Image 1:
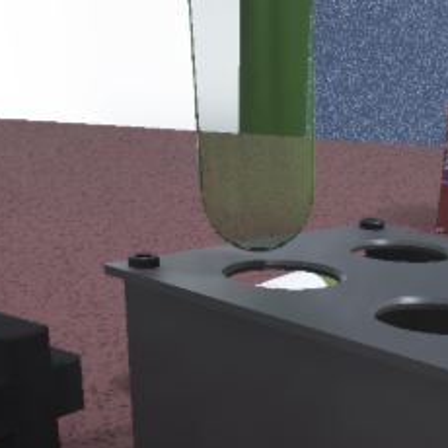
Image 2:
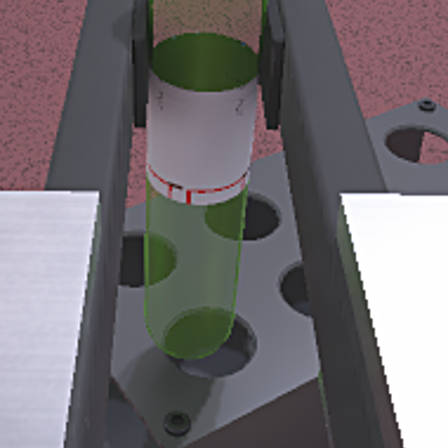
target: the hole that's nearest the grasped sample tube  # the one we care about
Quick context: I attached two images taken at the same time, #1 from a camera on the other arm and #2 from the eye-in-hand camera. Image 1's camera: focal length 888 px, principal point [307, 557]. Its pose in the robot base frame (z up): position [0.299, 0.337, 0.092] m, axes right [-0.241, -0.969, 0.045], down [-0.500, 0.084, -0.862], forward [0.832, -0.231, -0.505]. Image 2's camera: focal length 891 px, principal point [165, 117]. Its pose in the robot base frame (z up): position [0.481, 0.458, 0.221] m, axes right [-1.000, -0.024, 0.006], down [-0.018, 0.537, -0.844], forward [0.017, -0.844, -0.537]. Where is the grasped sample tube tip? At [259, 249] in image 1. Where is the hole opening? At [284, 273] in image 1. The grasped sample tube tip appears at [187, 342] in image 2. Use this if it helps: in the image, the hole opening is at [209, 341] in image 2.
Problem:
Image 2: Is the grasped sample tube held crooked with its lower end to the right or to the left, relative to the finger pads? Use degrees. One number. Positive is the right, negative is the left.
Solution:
-2

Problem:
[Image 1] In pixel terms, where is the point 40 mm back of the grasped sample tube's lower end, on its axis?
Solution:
[251, 12]

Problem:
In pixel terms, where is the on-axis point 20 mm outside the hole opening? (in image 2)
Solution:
[211, 282]

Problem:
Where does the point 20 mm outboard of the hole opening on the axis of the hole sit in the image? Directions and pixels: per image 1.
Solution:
[287, 161]

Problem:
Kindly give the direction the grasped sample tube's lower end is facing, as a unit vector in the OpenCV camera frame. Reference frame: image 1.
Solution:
[0.01, 0.84, 0.54]

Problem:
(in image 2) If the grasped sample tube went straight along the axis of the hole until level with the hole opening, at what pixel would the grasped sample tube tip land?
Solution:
[187, 351]

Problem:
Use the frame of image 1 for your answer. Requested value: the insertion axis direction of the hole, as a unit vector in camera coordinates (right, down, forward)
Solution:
[-0.05, 0.86, 0.51]

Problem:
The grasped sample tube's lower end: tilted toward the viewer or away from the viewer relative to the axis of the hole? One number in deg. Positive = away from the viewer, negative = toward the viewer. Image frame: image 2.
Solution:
3

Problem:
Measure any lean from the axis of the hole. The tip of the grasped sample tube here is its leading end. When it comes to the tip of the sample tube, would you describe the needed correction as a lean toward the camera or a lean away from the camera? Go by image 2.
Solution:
Toward

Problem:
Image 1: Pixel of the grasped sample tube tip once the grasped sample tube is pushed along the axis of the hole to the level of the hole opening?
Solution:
[259, 266]

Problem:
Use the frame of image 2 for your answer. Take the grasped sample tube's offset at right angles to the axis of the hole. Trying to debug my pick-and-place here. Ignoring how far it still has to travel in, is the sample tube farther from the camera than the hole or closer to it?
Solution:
Closer

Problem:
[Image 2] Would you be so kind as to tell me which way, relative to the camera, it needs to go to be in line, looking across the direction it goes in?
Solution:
Away from the camera

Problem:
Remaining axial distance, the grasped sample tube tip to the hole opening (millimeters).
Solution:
3 mm

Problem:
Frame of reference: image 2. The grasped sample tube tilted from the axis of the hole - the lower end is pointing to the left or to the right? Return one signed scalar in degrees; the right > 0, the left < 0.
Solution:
-1

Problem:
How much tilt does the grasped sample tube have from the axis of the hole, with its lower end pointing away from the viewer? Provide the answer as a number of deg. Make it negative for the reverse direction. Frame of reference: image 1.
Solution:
2

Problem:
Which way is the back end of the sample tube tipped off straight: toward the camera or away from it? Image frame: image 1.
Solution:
The back end is tipped toward the camera.
